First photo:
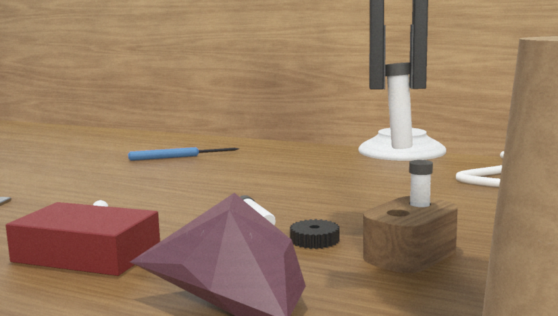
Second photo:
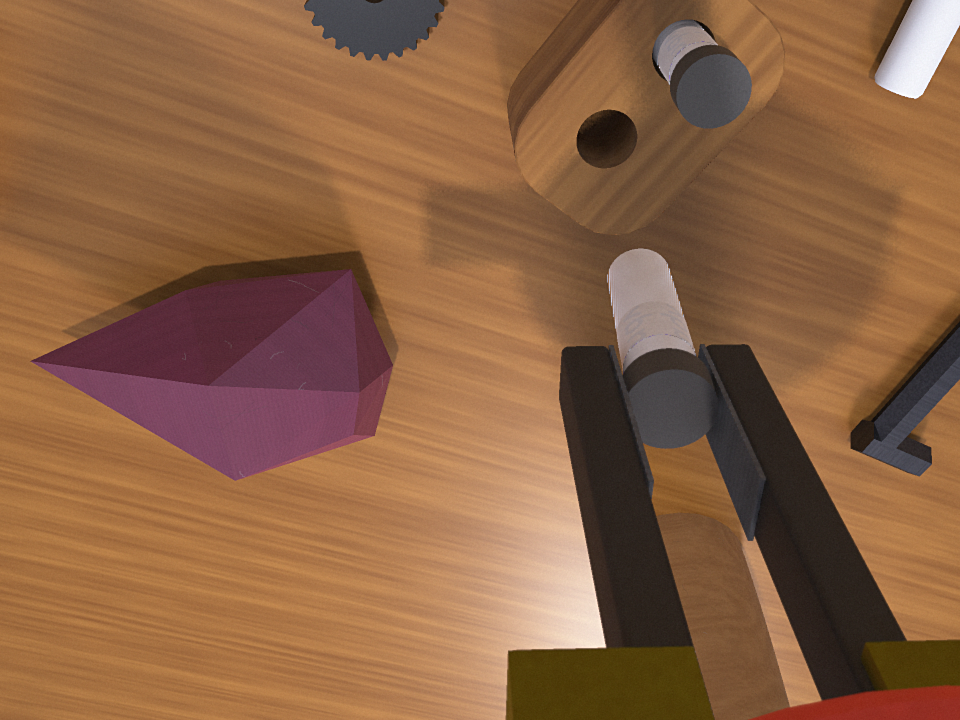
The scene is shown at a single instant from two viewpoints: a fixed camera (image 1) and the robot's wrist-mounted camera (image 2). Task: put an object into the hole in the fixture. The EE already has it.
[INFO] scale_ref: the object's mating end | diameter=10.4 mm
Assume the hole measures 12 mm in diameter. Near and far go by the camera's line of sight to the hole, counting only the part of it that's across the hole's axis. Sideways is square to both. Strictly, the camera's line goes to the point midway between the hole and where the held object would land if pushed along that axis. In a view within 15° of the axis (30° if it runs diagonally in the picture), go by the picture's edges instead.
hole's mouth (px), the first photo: (398, 212)
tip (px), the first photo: (402, 147)
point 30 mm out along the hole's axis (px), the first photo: (399, 156)
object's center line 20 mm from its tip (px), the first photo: (399, 107)
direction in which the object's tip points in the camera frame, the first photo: [0.09, 0.98, 0.17]
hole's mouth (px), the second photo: (606, 139)
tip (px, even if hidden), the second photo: (638, 274)
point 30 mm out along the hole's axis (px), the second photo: (632, 203)
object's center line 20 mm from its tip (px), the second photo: (651, 331)
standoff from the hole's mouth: 37 mm
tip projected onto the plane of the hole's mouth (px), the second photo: (605, 186)
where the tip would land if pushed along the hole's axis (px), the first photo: (400, 218)
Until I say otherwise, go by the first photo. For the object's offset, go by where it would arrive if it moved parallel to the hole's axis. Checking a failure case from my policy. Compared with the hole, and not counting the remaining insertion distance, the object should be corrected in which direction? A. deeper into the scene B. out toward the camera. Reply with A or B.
A
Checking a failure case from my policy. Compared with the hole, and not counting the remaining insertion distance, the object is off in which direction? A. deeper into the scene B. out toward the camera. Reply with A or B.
B
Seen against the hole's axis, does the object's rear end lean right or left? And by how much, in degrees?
left, 5°
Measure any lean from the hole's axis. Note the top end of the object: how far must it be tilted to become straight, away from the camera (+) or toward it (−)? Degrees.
-2°
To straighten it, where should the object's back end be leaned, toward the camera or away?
It should be leaned toward the camera.
